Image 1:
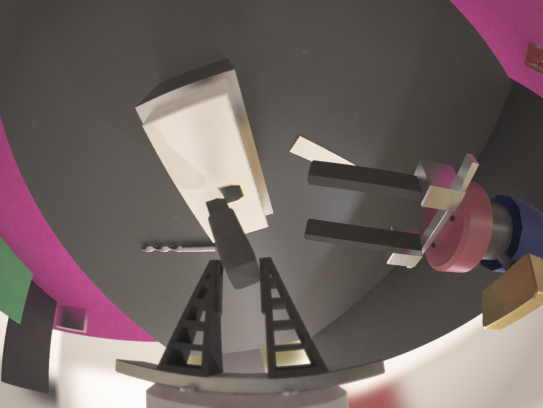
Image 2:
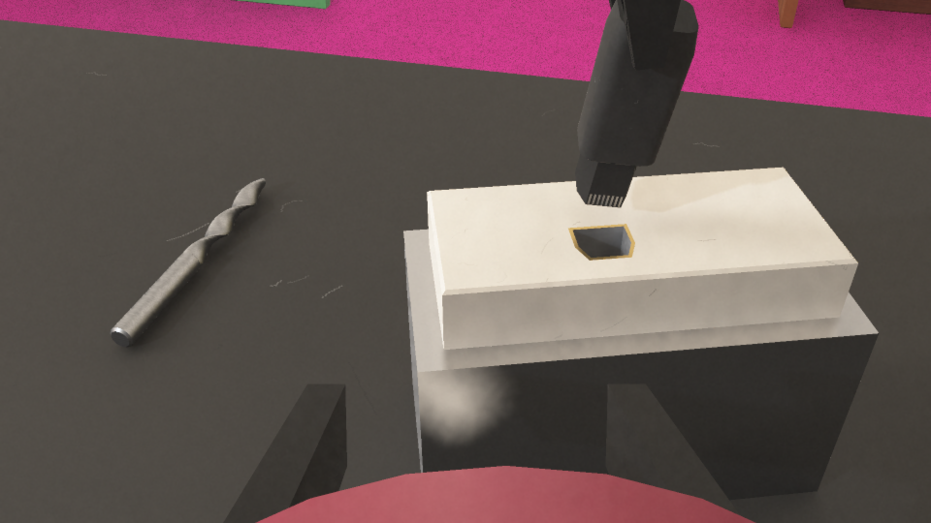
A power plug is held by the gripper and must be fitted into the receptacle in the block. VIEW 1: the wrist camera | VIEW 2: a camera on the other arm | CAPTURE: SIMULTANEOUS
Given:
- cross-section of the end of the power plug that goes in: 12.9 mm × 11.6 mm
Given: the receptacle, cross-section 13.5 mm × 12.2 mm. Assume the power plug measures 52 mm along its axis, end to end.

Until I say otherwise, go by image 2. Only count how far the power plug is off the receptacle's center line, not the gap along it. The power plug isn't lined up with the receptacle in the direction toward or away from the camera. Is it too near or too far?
Too far

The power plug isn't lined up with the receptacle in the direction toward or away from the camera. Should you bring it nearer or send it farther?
Nearer

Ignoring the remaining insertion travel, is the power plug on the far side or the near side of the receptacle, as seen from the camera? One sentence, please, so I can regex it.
It is on the far side.

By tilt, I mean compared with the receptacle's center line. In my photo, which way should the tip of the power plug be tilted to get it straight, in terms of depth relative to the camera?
Toward the camera

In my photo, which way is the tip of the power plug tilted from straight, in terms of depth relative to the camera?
Away from the camera

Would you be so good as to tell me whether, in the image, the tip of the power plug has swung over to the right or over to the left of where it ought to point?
It has swung 8° over to the left.

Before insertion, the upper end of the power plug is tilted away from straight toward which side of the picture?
Right

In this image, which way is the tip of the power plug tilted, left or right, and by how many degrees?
Left, 8 degrees

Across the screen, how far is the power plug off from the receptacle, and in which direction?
2.1 mm to the left

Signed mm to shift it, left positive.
-2.1 mm

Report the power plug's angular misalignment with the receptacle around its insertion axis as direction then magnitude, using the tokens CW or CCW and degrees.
CW 7

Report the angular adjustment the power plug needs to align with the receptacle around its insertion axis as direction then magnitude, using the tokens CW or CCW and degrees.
CCW 7
